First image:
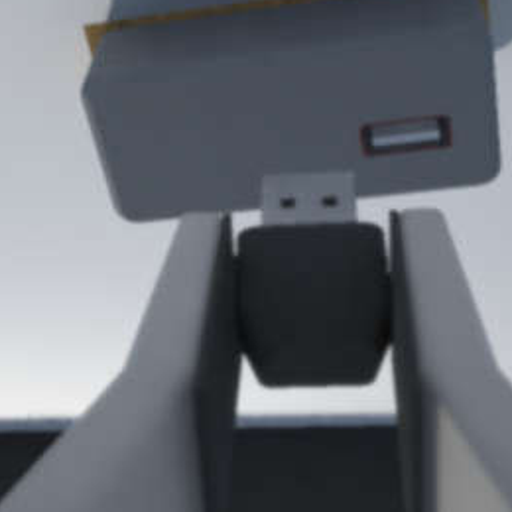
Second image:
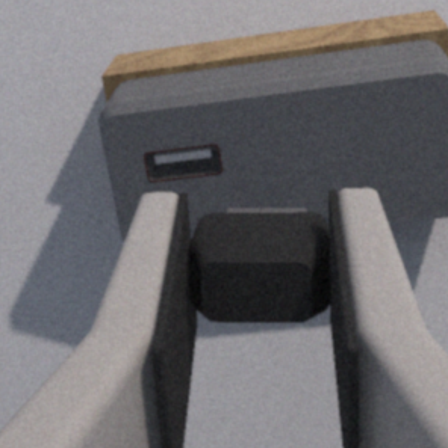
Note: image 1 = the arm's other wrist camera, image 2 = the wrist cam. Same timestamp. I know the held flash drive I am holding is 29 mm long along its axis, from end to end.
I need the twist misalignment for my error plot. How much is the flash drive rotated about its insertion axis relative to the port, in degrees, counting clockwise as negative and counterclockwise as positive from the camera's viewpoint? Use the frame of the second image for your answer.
-6°
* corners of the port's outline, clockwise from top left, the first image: [361, 127], [447, 116], [450, 145], [365, 155]
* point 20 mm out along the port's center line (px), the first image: [418, 219]
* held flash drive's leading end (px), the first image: [308, 184]
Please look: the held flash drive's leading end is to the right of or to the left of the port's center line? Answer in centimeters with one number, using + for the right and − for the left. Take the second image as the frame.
1.45
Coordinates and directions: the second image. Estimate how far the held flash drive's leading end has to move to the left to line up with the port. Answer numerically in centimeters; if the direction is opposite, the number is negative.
1.45
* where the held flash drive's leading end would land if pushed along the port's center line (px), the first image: [308, 118]
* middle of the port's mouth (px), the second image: [183, 163]
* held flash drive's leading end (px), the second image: [266, 222]
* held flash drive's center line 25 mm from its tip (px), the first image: [314, 335]
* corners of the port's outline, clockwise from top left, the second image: [144, 154], [217, 145], [221, 172], [149, 181]
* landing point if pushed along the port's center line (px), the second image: [267, 181]
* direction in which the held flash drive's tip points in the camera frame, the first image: [0.04, -0.61, 0.79]
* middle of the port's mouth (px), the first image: [405, 136]
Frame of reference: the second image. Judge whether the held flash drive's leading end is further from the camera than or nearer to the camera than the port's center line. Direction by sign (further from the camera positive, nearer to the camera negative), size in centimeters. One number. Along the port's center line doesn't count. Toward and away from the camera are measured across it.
0.08
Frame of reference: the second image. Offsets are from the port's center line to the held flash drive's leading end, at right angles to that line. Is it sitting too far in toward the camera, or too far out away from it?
Too far out away from it
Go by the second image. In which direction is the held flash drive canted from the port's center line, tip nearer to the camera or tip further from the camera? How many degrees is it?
further, 7°
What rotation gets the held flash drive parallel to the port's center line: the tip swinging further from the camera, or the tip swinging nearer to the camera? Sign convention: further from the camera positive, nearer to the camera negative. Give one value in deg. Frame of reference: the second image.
-7
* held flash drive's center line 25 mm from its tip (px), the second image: [258, 280]
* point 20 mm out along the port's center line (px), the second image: [170, 210]
